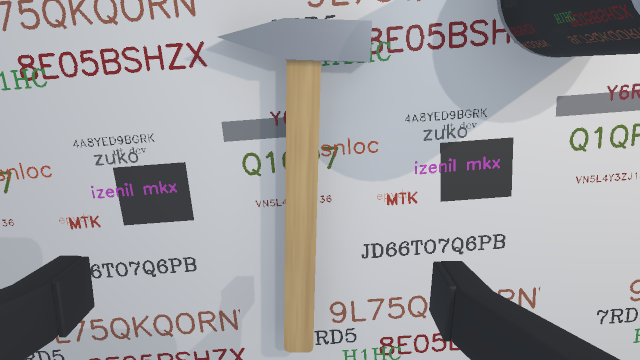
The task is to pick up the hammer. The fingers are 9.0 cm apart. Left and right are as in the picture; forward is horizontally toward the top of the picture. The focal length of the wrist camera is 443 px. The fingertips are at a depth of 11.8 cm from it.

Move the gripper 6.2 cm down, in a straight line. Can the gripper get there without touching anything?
Yes
